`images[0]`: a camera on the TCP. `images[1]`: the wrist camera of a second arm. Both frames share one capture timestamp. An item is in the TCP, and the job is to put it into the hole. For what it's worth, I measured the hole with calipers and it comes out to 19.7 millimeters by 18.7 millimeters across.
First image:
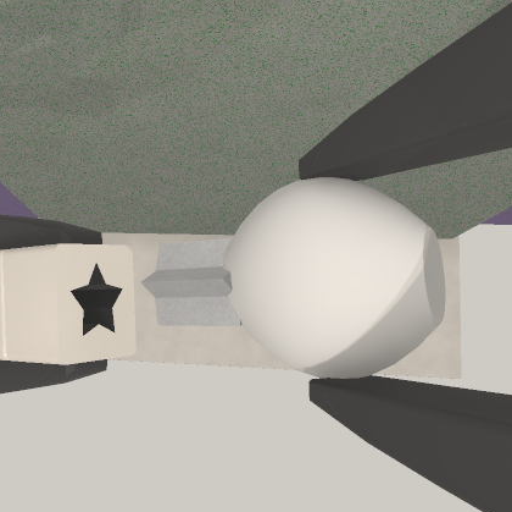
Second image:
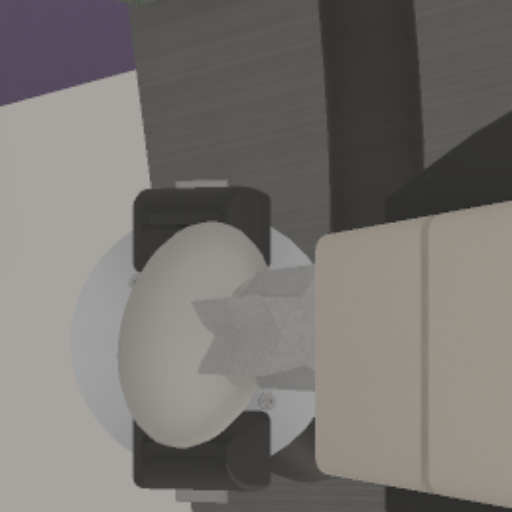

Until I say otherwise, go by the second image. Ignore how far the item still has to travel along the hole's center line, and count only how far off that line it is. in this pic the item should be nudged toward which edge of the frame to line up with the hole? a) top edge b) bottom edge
b
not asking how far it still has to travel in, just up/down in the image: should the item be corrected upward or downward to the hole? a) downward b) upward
a
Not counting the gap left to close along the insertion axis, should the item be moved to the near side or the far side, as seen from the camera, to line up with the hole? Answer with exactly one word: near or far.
far
